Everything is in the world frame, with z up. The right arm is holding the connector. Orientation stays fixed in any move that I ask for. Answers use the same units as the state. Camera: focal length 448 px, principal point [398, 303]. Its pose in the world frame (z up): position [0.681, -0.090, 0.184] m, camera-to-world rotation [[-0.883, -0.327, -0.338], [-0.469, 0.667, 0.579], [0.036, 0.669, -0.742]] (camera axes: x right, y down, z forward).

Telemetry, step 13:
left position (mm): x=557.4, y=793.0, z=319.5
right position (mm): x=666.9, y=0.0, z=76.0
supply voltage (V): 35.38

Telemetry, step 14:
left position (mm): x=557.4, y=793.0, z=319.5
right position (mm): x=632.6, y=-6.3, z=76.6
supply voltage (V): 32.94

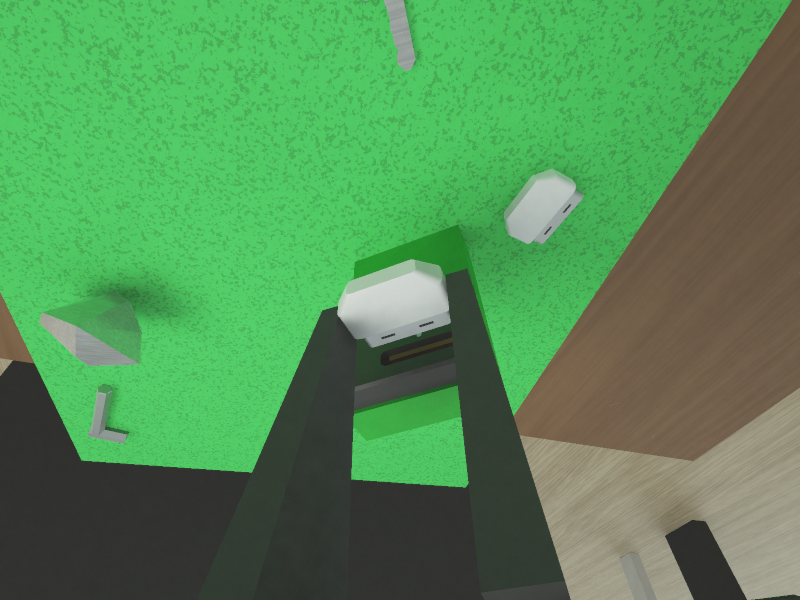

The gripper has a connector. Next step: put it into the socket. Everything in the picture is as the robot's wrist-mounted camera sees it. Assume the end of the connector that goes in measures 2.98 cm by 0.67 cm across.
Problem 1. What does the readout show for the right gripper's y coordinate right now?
-6.3

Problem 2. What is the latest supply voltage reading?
32.94 V

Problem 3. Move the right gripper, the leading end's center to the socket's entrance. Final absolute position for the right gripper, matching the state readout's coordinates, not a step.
x=625.0, y=0.0, z=76.6
